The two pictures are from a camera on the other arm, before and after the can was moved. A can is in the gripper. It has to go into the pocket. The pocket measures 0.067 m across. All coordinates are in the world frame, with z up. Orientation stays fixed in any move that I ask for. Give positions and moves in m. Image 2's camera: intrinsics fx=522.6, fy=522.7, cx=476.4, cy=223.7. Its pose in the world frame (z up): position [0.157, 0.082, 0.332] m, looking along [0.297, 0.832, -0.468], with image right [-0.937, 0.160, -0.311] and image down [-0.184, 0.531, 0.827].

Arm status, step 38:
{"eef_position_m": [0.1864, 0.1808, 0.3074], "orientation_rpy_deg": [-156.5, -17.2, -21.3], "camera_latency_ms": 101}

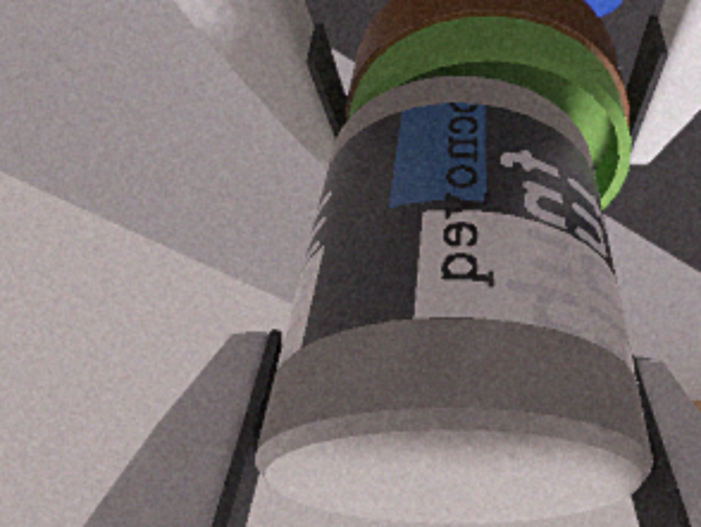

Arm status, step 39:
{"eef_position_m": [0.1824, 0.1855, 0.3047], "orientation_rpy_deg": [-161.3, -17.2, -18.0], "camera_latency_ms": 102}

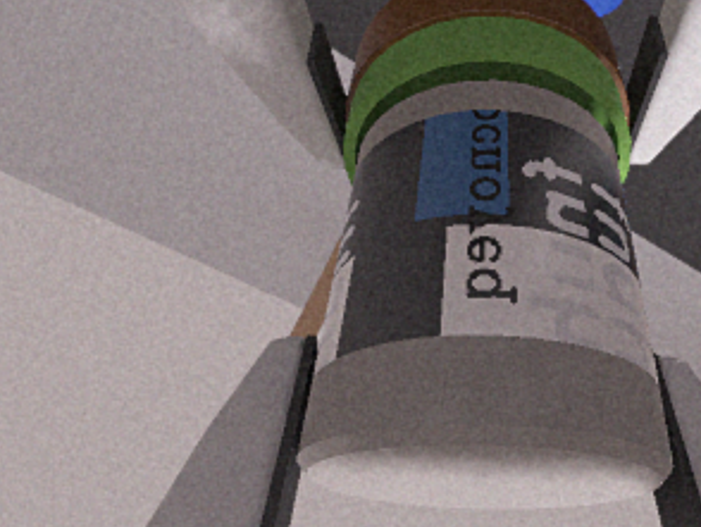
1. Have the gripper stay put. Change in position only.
[0.0000, 0.0000, 0.0000]
